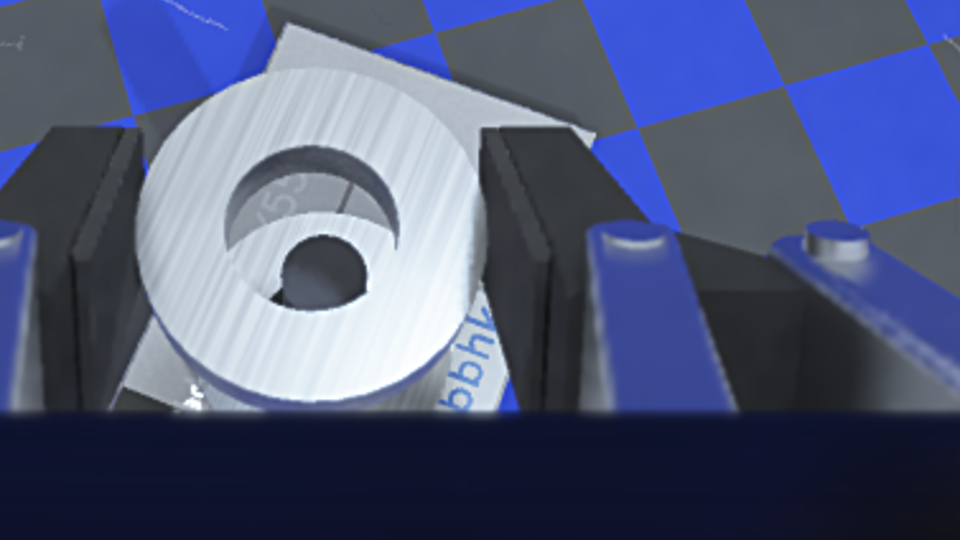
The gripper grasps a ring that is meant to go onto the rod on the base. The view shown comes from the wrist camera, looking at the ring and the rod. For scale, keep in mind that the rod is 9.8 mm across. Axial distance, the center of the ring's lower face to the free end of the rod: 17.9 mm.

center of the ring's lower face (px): (311, 250)
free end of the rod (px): (324, 275)
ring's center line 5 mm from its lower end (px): (311, 234)
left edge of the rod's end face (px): (280, 275)
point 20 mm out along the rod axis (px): (325, 216)
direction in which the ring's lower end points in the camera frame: [0.00, 0.39, 0.92]
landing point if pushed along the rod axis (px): (311, 301)
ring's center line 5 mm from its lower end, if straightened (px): (311, 234)
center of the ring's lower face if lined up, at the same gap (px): (325, 223)

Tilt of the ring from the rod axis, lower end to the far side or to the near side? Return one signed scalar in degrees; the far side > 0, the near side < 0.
0

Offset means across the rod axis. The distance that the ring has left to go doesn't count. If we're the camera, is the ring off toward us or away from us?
toward us
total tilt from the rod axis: 0°
